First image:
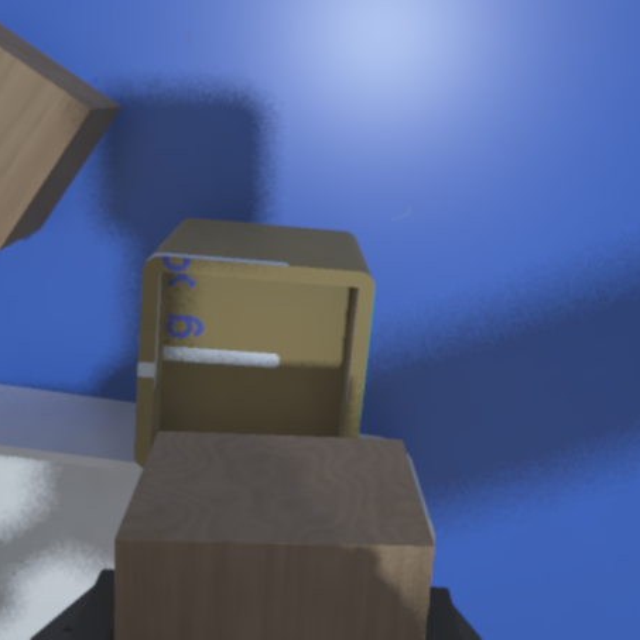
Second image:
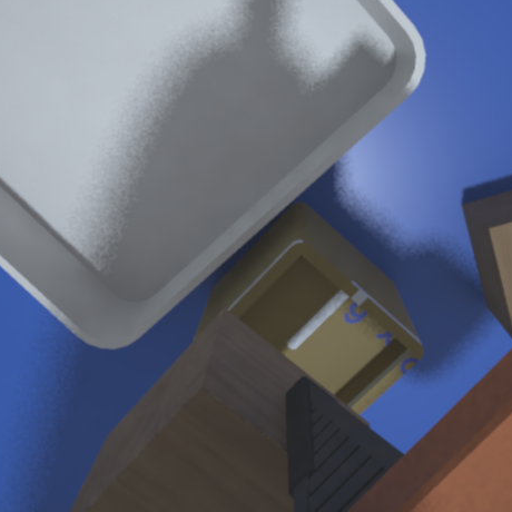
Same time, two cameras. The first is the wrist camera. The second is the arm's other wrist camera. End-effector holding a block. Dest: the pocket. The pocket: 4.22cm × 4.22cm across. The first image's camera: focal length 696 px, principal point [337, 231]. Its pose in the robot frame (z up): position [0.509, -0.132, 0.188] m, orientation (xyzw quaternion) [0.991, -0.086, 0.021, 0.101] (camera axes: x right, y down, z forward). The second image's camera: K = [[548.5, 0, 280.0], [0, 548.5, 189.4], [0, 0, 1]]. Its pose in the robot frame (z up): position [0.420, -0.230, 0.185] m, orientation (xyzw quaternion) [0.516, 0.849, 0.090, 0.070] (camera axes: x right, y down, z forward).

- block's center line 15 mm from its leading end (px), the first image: [272, 607]
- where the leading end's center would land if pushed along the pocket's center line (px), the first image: [280, 434]
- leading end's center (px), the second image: [237, 428]
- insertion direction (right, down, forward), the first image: [-0.06, -0.20, 0.98]
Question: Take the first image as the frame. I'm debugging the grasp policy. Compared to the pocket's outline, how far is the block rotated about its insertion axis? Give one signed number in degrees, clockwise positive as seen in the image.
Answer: -1.7°
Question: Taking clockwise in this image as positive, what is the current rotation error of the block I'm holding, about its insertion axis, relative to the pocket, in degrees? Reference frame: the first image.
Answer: -1.7°
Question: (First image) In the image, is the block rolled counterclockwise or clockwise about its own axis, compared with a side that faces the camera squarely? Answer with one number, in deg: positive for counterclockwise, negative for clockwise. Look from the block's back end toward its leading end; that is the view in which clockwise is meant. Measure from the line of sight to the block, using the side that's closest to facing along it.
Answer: -0.6
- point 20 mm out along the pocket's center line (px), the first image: [246, 414]
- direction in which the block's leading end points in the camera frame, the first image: [-0.06, -0.20, 0.98]
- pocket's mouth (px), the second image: [305, 354]
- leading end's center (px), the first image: [275, 543]
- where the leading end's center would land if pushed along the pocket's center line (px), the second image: [250, 340]
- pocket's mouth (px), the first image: [252, 373]
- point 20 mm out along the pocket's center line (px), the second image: [306, 396]
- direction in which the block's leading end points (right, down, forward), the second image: [0.02, -0.23, 0.97]
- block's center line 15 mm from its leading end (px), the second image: [228, 480]
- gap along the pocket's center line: 38.2 mm
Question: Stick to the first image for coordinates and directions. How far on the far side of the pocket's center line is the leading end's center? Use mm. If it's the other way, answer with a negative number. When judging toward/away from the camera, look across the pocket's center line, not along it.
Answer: +14.0
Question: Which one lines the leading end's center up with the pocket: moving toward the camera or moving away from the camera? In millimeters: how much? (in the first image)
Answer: 14.0 mm toward
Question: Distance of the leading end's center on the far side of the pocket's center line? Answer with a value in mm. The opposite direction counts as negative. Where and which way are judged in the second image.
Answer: -3.4
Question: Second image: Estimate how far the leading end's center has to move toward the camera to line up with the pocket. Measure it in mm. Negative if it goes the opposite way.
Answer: -3.4
